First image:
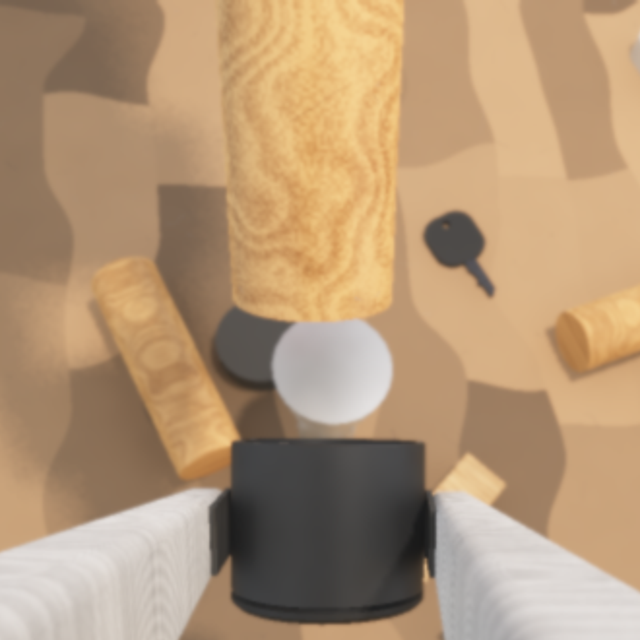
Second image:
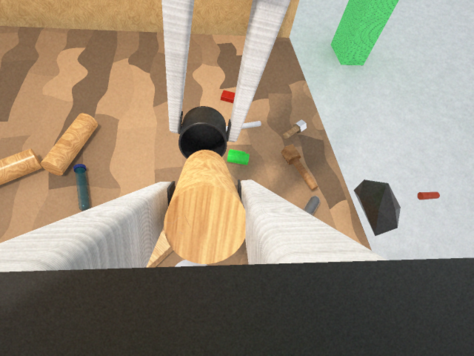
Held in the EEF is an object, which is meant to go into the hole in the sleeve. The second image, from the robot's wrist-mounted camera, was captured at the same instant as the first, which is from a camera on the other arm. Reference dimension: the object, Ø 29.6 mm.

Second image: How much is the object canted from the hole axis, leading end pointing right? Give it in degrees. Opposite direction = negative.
-1
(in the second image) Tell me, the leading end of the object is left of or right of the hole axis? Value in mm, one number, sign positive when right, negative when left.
3.1
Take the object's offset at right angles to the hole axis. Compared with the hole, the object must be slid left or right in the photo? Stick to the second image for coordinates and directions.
Left
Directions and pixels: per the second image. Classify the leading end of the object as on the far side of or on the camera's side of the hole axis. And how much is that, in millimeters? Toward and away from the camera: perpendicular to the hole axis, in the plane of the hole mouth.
Far side, 4.7 mm
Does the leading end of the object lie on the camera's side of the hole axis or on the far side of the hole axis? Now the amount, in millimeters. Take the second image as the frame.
Far side, 4.7 mm
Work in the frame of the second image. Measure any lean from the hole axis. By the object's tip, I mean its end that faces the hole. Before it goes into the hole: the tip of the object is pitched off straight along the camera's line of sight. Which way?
Away from the lens
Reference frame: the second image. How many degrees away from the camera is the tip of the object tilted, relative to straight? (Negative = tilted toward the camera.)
25°
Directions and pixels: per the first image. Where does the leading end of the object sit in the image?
(313, 297)
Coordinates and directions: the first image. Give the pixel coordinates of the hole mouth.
(329, 440)
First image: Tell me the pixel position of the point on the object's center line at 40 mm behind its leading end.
(310, 56)
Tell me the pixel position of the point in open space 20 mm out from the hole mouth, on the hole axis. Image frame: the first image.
(329, 331)
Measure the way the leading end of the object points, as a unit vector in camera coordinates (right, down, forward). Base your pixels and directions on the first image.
[-0.04, 0.88, 0.47]
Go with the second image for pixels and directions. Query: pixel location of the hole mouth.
(202, 144)
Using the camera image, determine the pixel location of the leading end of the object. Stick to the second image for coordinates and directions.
(205, 171)
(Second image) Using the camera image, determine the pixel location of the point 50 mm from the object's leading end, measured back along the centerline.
(205, 191)
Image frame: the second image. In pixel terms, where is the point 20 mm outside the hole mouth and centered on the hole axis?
(201, 159)
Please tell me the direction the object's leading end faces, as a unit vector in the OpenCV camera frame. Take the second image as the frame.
[-0.11, -0.22, 0.97]
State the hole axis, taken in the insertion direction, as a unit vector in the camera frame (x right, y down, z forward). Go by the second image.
[-0.05, -0.61, 0.79]
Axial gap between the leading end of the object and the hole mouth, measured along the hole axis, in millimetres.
26.8 mm
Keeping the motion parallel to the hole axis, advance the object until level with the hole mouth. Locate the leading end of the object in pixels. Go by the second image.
(206, 150)
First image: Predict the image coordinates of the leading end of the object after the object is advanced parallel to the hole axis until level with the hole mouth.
(312, 439)
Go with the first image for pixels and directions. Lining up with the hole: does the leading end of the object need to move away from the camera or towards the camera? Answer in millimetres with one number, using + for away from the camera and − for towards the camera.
-4.7
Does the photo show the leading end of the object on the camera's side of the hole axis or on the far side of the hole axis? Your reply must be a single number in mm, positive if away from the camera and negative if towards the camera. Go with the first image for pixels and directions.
4.7
